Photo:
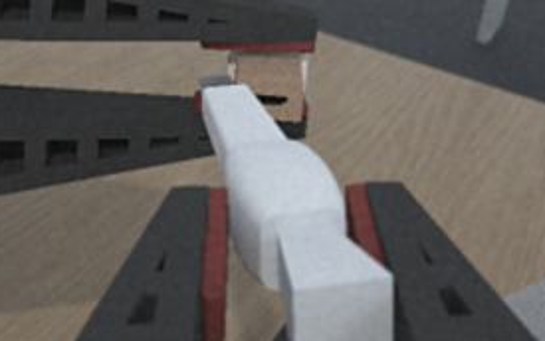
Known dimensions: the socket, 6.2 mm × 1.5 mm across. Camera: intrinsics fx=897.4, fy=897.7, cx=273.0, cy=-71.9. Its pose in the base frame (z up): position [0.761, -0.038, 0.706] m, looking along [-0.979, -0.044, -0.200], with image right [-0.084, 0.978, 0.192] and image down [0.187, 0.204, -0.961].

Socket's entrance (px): [268, 100]
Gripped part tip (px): [212, 78]
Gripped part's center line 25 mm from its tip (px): [241, 132]
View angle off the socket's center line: 23.0°
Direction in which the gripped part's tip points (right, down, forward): [-0.23, -0.14, 0.96]
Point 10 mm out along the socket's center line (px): [270, 125]
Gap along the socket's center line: 1.7 mm
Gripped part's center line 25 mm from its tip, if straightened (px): [206, 145]
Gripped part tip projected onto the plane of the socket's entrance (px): [213, 74]

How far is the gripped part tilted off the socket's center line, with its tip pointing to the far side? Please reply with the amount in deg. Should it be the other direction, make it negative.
4.0

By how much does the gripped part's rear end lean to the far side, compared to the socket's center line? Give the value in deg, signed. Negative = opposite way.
-4.0

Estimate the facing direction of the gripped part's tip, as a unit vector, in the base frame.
[-0.95, -0.29, -0.10]

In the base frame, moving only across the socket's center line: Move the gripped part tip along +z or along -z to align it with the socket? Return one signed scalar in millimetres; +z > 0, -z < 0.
-2.9

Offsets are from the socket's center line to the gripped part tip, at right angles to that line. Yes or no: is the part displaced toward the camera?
Yes

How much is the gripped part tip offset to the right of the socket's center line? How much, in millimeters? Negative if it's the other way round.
-9.5

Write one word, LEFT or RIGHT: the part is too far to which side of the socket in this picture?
LEFT

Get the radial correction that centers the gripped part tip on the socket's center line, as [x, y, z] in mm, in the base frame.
[-1.2, 10.0, -2.9]

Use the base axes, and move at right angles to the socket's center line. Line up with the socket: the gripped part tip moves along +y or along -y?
+y
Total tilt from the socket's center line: 12.0°
